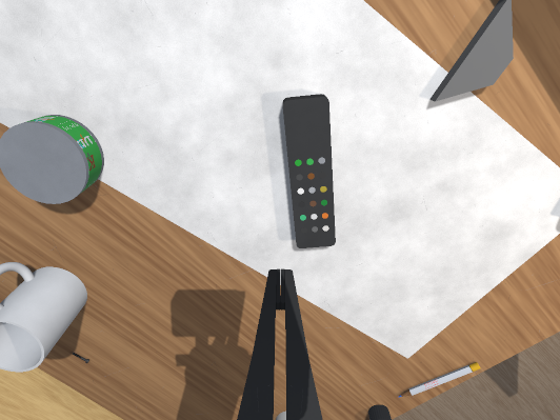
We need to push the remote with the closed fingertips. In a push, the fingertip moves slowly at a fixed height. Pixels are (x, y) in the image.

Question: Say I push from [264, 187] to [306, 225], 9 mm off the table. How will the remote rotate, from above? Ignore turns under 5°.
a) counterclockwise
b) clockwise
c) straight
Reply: a
